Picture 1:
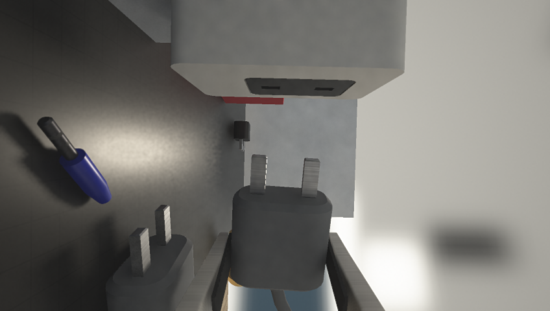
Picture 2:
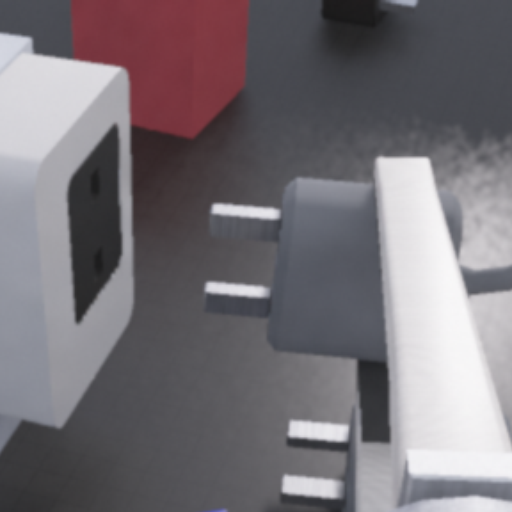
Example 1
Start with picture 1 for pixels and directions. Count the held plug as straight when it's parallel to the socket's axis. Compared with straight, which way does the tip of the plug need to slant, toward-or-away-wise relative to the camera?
Away from the camera
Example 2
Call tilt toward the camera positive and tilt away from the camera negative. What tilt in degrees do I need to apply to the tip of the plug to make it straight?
-13.1°
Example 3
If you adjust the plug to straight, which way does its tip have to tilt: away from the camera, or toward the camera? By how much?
Away from the camera, 13.1 degrees
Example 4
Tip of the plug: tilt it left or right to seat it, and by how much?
Left by 3.1°
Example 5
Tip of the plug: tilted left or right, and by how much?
Right by 3.1°
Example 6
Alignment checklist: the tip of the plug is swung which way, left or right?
right
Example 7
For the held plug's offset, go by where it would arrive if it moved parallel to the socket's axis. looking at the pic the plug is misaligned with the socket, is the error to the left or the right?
to the left
